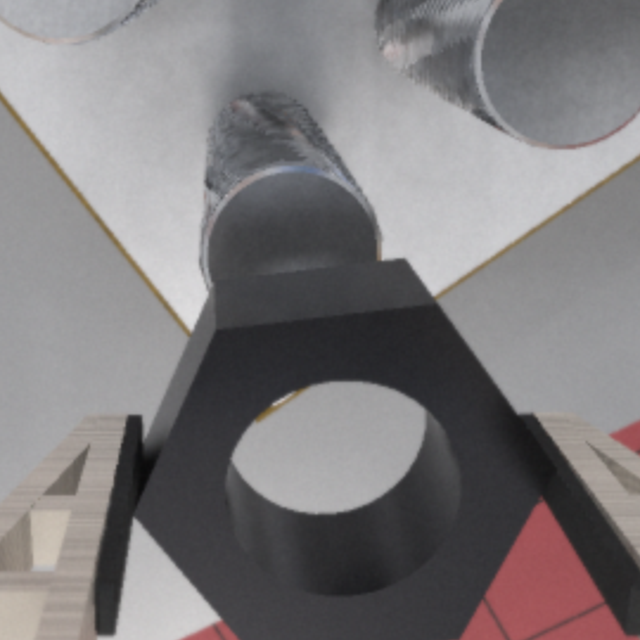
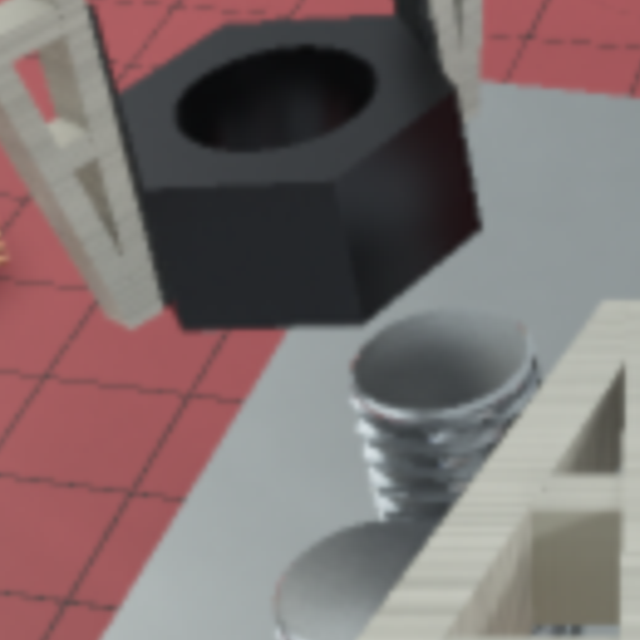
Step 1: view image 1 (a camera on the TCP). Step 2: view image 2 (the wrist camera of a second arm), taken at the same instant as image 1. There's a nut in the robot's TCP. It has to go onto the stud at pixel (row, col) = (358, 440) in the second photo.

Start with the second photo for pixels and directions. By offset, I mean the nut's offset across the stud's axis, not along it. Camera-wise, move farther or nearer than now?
Nearer

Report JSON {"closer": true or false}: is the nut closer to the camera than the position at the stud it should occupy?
{"closer": false}

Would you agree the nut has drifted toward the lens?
No

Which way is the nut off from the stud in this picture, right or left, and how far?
Left, 12.8 mm

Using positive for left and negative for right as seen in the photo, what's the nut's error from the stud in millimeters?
+12.8 mm
